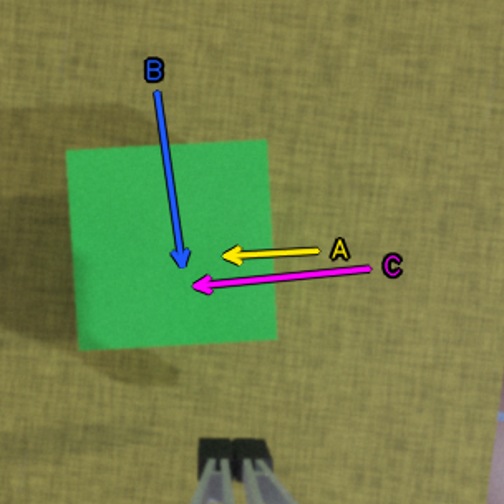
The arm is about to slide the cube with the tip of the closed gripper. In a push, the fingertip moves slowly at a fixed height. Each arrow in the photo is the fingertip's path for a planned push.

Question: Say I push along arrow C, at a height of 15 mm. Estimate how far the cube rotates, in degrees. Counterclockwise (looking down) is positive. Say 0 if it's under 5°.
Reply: -23

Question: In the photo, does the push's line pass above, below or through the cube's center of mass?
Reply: Below it

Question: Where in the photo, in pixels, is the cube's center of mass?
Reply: (178, 251)

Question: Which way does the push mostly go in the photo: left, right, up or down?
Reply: left

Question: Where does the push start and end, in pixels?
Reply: From (368, 268) to (195, 286)
